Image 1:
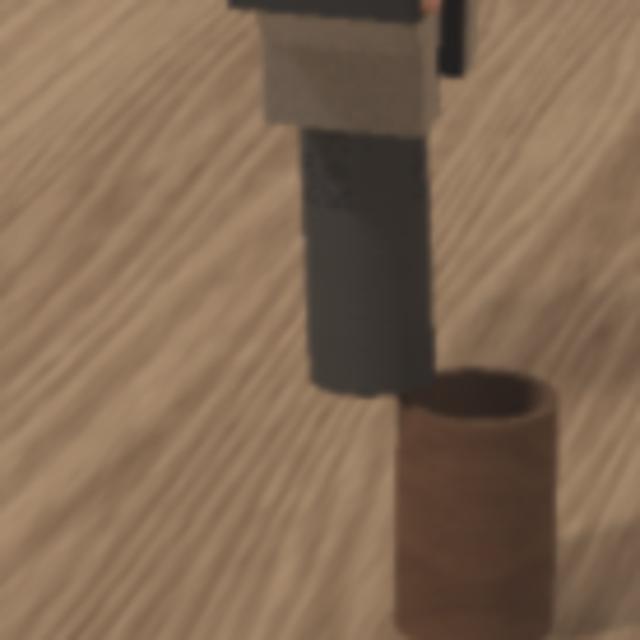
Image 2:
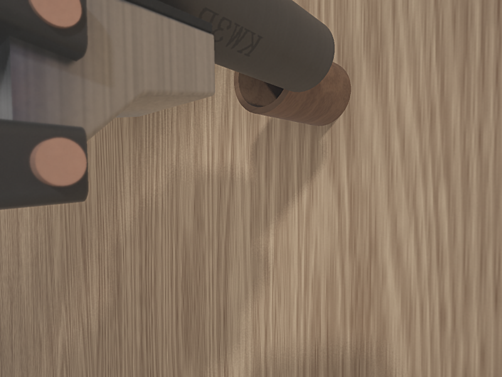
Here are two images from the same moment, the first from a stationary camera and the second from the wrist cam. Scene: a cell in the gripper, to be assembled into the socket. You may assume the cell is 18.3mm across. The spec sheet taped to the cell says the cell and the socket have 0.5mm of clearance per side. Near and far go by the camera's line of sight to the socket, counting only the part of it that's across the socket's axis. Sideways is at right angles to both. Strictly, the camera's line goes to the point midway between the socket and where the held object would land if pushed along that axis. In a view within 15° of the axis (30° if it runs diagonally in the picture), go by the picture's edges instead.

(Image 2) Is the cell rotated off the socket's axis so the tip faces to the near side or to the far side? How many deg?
far side, 2.2°
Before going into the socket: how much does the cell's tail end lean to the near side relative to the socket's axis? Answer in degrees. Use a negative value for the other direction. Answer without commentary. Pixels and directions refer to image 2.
2.2
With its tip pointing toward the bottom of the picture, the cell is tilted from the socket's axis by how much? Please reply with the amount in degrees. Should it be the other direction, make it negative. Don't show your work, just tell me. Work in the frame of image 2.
1.5
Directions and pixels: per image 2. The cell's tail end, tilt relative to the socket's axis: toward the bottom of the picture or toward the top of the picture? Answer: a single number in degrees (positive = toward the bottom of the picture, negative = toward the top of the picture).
-1.5
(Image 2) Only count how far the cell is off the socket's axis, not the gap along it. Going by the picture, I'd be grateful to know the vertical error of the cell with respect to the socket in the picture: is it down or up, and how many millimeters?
Up, 8.1 mm
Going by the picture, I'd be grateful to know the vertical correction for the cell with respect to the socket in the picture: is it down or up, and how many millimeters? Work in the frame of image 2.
Down, 8.1 mm
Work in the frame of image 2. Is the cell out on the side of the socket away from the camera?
No
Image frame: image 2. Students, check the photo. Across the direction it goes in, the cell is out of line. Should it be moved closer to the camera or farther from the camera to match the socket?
Farther
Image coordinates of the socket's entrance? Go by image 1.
(477,395)
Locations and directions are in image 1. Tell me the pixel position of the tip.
(372,377)
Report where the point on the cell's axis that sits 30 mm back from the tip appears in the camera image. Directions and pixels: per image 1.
(365,176)
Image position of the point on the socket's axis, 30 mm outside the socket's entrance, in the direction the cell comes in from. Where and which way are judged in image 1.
(481,194)
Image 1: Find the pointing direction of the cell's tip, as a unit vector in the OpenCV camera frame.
[0.04, 0.97, 0.23]
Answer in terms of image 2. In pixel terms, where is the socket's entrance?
(262,73)
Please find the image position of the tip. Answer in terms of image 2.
(303,57)
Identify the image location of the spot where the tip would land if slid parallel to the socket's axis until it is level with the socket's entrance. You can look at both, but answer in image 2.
(306,58)
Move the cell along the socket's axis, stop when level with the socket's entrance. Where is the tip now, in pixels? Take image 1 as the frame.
(372,387)
